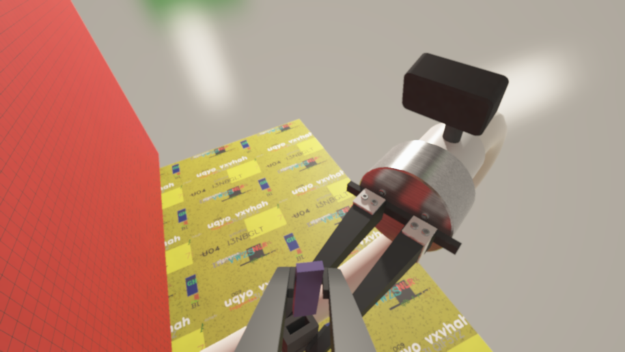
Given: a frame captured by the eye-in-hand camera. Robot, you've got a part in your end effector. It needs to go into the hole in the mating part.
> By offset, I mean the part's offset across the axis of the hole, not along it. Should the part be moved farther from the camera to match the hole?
No
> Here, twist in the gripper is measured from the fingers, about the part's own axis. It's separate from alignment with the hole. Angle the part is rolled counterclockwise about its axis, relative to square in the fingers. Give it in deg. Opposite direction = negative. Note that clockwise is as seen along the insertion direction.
+10
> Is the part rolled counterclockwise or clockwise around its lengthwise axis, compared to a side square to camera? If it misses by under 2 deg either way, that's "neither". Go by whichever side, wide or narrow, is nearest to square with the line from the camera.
counterclockwise
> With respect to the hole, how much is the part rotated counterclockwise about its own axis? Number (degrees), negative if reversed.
-23
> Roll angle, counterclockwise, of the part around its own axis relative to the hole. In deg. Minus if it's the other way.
-23
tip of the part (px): (304, 311)
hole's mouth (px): (297, 324)
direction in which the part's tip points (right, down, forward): [-0.08, 0.75, 0.65]
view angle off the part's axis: 26 deg
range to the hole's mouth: 18.4 cm
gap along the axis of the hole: 11 mm
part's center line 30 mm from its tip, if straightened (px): (306, 280)
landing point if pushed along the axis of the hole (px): (303, 321)
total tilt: 2 deg
